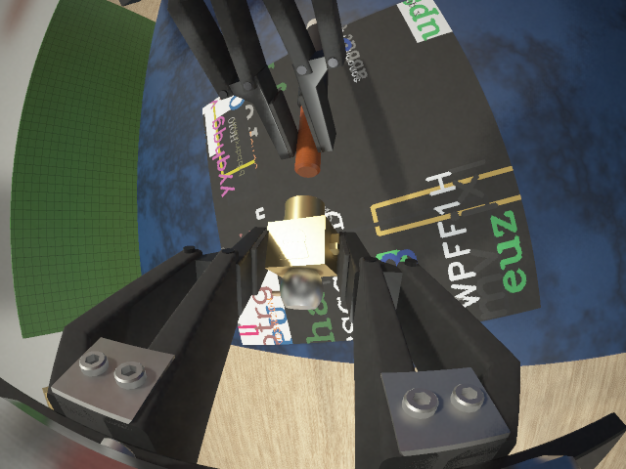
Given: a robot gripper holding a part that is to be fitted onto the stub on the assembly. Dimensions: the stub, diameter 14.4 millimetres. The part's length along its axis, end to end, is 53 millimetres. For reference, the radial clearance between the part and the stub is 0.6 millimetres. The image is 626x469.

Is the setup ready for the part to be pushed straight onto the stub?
Yes. It's lined up and straight, so push it straight on.
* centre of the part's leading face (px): (305, 204)
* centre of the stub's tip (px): (307, 172)
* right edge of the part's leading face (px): (324, 205)
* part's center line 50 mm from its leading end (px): (301, 300)
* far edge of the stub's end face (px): (306, 177)
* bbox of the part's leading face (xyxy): [285, 195, 324, 213]
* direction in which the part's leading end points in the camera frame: [0.03, -0.93, 0.37]
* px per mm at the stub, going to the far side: 1.0
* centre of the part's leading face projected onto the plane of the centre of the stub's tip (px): (307, 172)
